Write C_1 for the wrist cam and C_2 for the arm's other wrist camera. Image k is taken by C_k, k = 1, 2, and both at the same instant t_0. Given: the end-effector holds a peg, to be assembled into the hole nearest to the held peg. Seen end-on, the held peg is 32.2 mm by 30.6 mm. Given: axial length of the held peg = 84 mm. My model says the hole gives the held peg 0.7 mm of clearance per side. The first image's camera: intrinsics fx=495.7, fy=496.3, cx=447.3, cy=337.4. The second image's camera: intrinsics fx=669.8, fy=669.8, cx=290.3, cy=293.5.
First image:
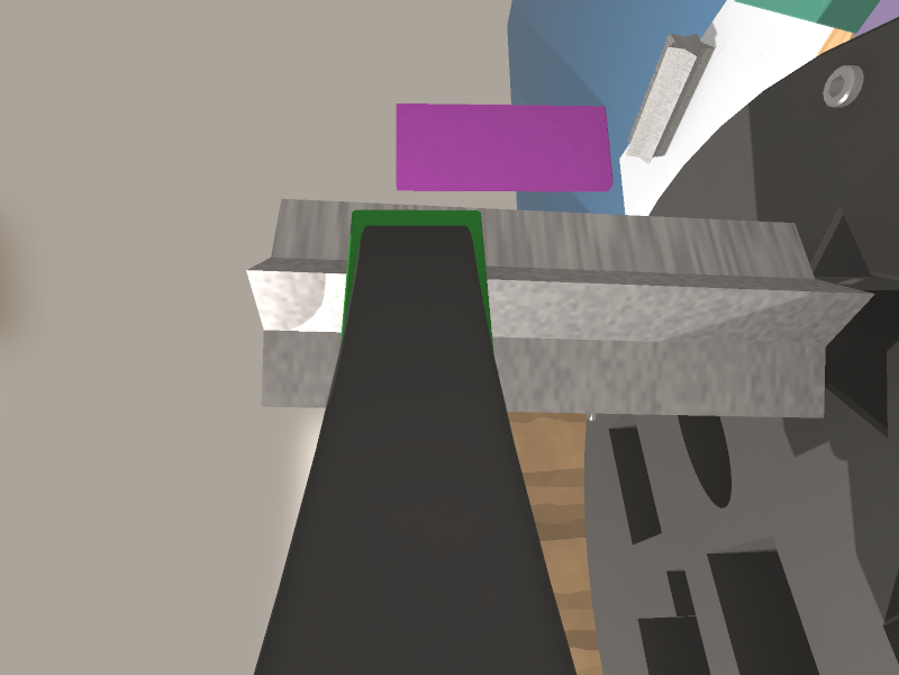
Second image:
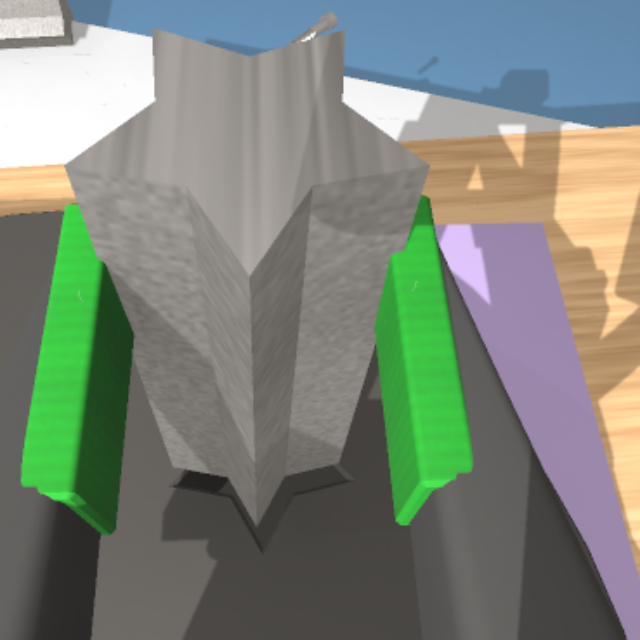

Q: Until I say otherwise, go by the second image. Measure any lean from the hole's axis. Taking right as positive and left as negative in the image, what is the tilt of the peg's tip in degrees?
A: -2.1°
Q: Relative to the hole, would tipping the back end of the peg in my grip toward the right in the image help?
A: No
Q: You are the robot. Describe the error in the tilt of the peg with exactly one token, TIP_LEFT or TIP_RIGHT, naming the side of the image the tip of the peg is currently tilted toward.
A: TIP_LEFT
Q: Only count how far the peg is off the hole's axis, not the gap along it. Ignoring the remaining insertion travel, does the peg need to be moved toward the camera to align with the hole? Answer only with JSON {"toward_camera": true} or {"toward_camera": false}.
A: {"toward_camera": true}
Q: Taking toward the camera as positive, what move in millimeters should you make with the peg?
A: 0.8 mm
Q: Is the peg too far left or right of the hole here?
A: left
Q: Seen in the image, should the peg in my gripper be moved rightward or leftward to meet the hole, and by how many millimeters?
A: Rightward, 0.8 mm
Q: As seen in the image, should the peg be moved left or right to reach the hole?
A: Right
